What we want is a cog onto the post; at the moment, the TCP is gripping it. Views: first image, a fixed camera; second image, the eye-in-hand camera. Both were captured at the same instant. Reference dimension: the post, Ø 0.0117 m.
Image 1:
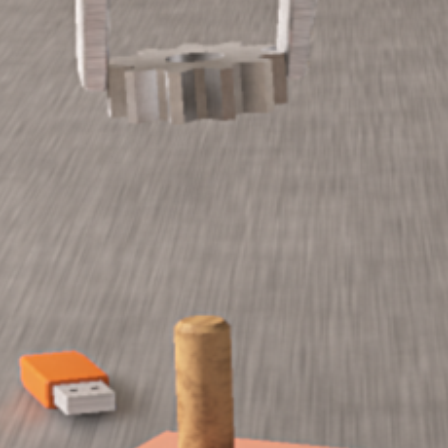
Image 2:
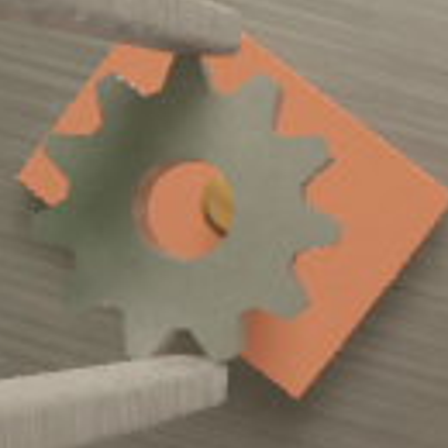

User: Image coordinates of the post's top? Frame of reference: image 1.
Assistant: (202, 320)

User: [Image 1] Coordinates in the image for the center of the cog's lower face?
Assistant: (197, 107)

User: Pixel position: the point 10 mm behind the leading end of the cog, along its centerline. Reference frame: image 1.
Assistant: (194, 59)

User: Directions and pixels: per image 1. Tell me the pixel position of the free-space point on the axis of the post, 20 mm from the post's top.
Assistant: (199, 225)

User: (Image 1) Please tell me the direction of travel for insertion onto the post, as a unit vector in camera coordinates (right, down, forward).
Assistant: [0.05, 0.98, 0.18]

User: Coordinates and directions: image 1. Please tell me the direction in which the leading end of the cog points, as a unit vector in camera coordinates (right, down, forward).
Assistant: [0.09, 0.98, 0.20]

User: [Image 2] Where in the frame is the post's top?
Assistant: (235, 204)

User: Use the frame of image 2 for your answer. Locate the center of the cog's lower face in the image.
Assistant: (195, 210)

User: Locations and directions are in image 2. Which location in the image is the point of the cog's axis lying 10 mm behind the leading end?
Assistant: (183, 208)

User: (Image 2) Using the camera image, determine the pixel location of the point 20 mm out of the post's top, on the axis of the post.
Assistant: (222, 205)

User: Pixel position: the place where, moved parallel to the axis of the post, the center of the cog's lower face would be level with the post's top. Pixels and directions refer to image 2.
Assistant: (231, 207)

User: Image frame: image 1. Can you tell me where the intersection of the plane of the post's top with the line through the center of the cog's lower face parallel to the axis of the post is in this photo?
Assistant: (205, 320)

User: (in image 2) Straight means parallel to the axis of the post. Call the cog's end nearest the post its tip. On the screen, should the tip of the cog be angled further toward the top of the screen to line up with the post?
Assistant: Yes

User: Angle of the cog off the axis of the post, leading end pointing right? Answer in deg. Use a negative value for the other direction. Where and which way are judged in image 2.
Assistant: 1

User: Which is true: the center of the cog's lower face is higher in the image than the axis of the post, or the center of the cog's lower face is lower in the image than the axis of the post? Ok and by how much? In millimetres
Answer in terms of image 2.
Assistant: 0.5 mm lower

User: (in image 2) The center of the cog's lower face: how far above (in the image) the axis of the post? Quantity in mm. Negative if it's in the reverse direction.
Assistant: -0.5
